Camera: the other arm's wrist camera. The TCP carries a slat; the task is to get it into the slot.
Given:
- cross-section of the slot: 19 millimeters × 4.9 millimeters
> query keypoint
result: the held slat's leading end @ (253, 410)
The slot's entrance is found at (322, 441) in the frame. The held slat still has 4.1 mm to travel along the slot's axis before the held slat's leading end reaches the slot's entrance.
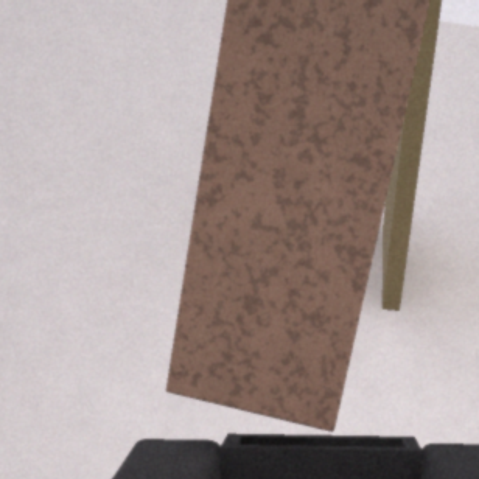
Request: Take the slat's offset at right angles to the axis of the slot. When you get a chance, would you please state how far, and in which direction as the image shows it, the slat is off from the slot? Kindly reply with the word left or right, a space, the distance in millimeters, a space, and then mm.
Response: left 7.7 mm
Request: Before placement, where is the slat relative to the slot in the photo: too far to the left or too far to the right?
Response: It's too far to the left.
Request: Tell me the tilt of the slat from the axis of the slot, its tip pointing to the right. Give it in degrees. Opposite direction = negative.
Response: -12
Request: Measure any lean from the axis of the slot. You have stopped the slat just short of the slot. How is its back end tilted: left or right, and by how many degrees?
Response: Right, 12°
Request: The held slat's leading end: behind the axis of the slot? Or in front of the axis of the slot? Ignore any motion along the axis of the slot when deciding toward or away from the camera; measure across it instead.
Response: in front
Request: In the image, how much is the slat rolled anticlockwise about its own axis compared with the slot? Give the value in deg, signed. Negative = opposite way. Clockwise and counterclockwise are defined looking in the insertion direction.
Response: -4
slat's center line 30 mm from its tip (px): (310, 111)
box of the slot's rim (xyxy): [236, 436, 406, 447]
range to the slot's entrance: 9.4 cm
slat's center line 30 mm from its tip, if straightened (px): (244, 98)
